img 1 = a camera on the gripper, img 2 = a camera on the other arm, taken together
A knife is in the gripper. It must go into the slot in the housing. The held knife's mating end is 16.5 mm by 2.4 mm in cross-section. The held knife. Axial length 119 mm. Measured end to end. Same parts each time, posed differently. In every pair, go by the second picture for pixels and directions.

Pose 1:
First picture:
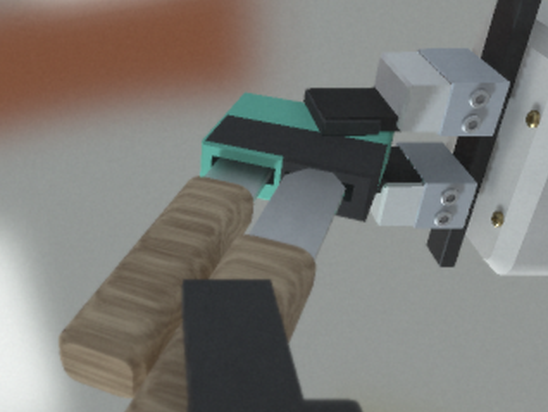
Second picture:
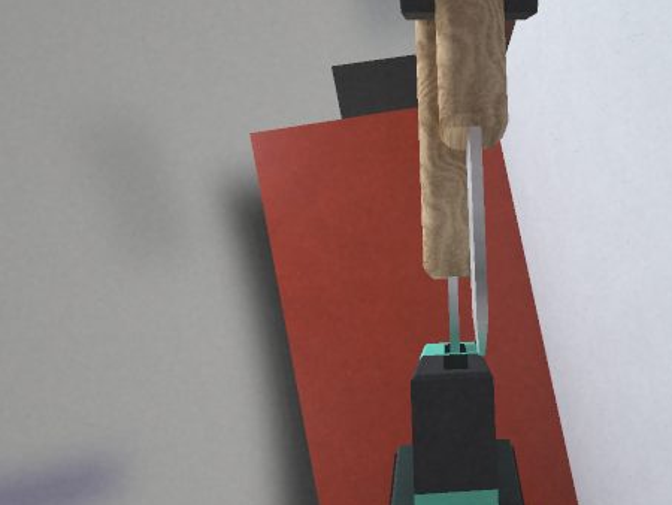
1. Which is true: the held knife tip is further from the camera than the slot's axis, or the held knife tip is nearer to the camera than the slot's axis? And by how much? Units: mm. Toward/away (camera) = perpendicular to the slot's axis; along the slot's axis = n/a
0.3 mm nearer
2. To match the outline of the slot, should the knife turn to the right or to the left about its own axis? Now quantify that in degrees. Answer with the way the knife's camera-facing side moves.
0 deg
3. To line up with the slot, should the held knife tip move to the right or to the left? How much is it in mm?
5.5 mm left
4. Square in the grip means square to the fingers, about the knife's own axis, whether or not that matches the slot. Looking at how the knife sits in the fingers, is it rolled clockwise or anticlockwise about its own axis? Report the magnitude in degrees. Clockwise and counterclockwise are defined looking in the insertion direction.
0 deg
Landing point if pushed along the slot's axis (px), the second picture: (481, 360)

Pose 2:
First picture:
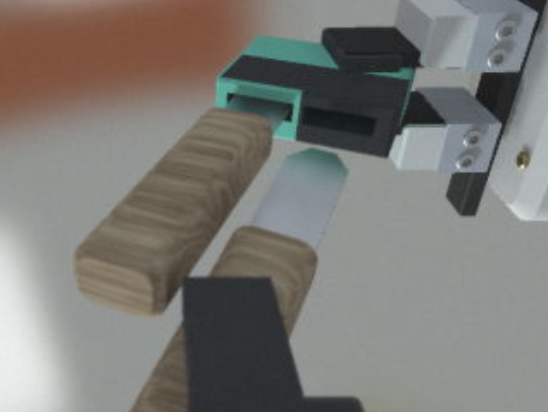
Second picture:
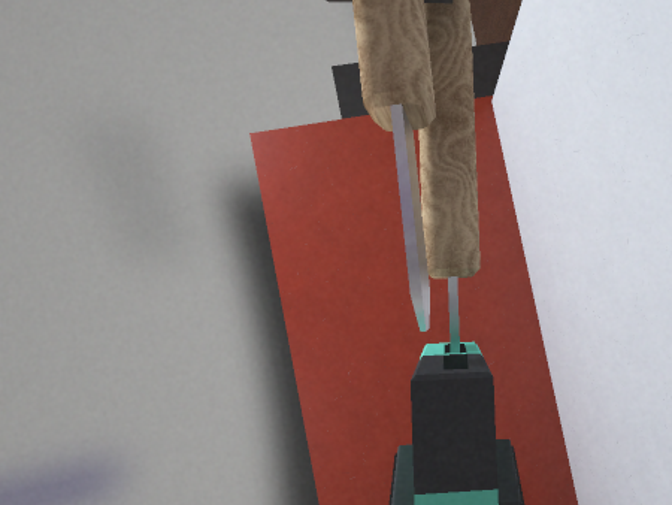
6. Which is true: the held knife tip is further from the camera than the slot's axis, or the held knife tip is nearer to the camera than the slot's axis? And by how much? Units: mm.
1.4 mm further
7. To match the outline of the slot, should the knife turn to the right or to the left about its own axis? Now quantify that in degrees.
4 deg right
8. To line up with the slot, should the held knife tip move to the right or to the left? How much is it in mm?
6.6 mm right
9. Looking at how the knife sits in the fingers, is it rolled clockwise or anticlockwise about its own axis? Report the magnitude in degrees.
4 deg clockwise
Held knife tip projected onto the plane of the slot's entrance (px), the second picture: (426, 361)

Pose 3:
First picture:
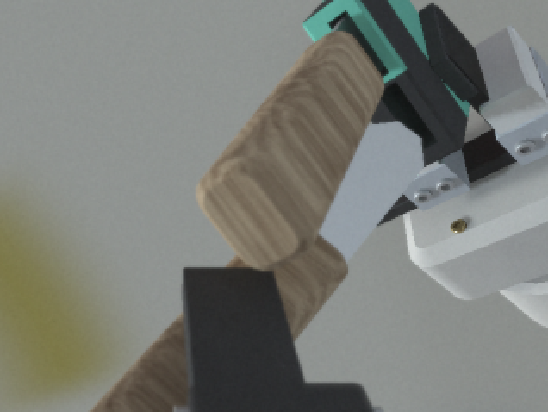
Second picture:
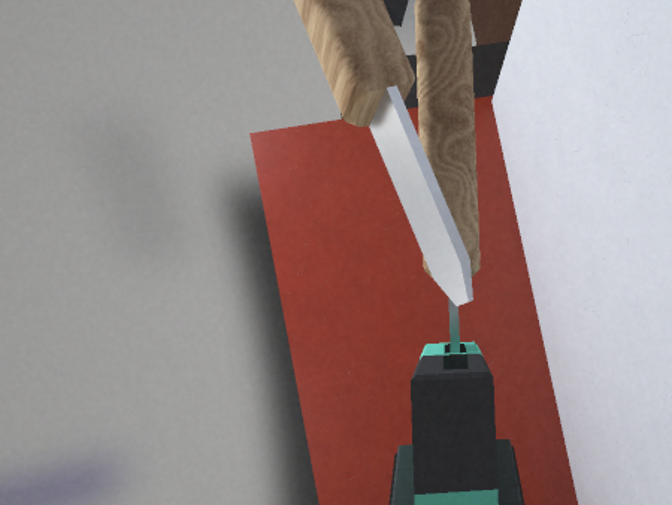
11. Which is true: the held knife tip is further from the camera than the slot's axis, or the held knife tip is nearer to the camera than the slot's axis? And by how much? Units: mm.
0.3 mm further
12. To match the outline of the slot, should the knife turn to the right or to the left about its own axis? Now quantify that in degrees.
23 deg left
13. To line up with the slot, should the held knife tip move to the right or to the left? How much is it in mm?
2.3 mm left
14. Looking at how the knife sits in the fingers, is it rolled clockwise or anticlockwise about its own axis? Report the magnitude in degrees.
25 deg clockwise
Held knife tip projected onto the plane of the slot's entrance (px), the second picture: (466, 360)

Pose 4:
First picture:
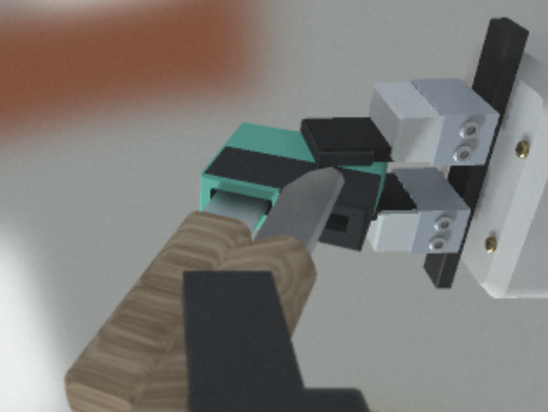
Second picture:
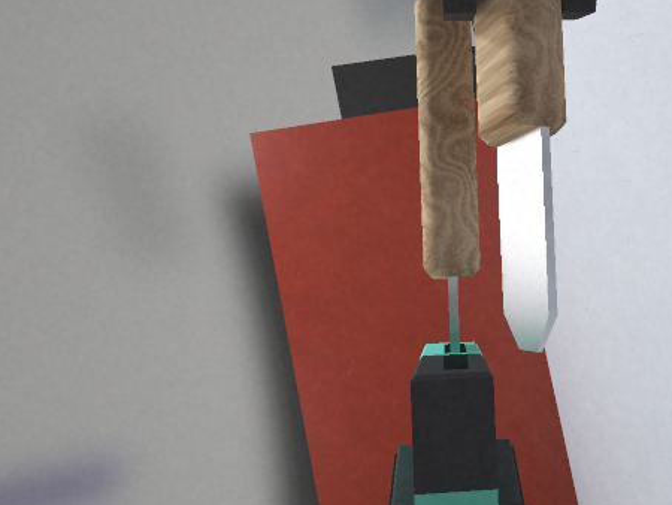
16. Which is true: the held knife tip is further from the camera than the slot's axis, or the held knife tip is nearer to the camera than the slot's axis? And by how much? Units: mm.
1.2 mm further
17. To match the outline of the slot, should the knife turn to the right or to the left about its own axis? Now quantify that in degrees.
27 deg left
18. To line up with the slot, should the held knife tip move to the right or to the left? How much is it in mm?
16.3 mm left
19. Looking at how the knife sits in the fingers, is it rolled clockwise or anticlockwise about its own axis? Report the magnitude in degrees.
28 deg anticlockwise
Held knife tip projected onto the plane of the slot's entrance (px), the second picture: (530, 357)

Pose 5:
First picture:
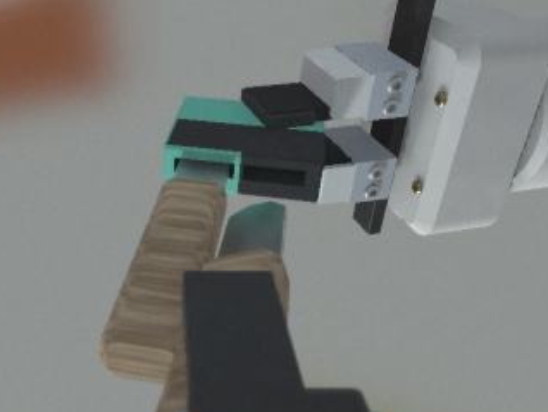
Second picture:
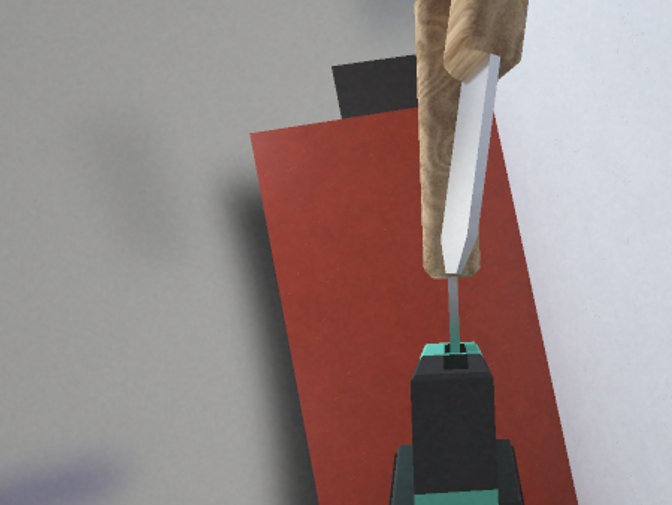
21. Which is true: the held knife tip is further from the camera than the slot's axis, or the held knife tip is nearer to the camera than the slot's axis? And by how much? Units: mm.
2.9 mm further
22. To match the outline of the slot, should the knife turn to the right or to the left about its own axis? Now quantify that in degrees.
20 deg left
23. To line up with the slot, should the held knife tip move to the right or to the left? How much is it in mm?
0.0 mm
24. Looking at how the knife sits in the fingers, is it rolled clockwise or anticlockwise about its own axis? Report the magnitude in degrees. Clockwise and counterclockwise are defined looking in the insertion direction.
20 deg anticlockwise
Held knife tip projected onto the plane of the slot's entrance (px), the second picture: (456, 359)
